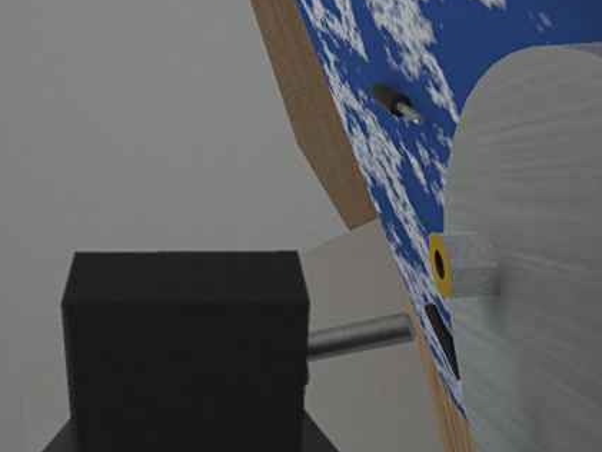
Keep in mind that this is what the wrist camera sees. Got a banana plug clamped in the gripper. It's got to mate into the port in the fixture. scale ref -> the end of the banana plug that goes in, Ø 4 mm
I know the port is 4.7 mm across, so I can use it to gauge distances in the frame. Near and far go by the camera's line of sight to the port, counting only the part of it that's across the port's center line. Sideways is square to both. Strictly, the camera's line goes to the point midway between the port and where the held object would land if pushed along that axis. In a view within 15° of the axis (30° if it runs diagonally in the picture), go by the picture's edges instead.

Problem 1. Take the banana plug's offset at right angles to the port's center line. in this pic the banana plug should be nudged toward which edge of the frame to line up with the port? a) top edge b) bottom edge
a
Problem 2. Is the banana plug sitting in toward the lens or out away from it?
in
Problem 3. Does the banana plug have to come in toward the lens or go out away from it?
out
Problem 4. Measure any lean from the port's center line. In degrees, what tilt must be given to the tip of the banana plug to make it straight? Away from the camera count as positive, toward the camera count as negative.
+16°
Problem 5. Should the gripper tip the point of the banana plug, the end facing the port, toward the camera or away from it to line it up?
Away from it
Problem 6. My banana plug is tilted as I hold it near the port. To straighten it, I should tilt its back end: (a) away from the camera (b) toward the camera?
b
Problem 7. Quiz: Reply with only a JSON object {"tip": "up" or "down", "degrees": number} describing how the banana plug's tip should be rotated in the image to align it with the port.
{"tip": "down", "degrees": 9}
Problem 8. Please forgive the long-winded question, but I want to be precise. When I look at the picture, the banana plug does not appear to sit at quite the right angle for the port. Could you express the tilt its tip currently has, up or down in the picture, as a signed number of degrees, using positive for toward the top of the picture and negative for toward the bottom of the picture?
+9°
